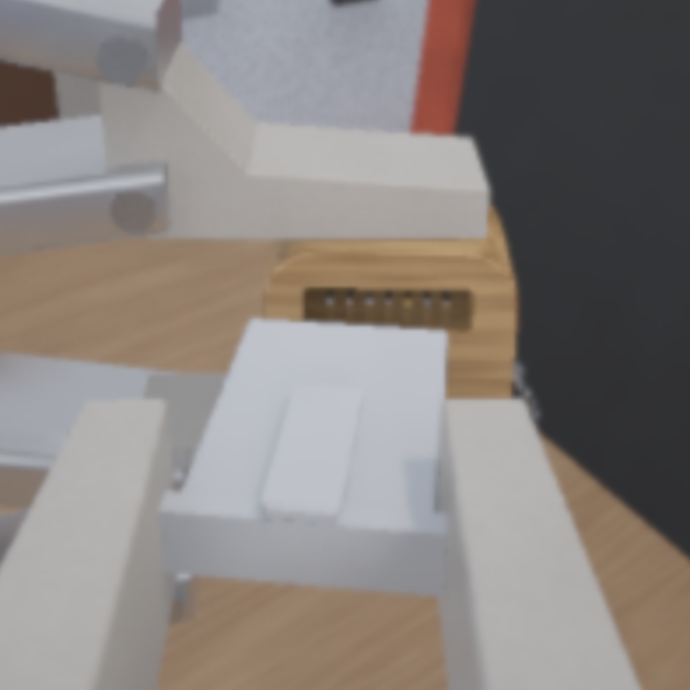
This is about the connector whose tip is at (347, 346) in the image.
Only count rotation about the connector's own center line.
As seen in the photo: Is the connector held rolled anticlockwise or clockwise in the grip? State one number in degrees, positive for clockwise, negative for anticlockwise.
0
